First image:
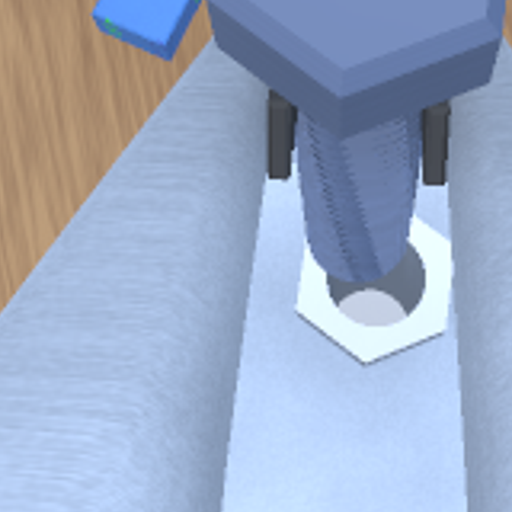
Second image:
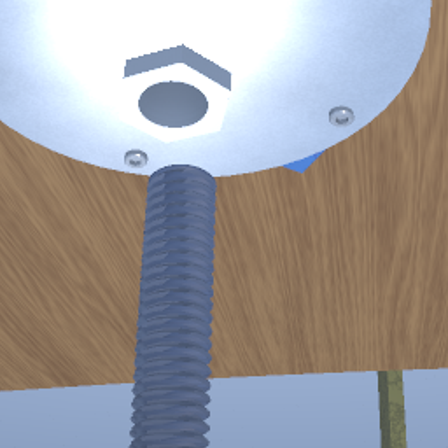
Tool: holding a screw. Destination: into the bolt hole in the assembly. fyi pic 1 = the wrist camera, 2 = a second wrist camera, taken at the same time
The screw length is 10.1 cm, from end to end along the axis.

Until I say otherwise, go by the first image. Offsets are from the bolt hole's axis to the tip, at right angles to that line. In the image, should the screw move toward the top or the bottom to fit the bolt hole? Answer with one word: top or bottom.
bottom

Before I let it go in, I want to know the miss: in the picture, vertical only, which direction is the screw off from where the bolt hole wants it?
Up

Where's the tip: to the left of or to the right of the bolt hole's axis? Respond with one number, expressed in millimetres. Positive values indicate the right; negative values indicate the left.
-3.4

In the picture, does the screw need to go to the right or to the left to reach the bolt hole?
It needs to go to the right.

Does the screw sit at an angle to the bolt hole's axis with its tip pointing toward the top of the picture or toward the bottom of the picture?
down

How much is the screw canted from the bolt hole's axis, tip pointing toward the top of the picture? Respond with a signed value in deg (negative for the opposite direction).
-3
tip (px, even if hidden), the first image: (357, 234)
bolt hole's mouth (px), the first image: (376, 278)
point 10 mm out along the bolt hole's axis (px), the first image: (377, 267)
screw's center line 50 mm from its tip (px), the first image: (359, 129)
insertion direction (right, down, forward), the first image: [-0.08, 0.37, 0.93]
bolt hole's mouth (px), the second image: (173, 105)
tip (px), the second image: (182, 182)
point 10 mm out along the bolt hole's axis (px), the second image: (170, 135)
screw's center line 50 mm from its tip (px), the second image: (171, 390)
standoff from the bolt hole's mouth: 21.7 mm
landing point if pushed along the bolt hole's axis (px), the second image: (187, 113)
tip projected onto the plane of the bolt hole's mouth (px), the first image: (356, 261)
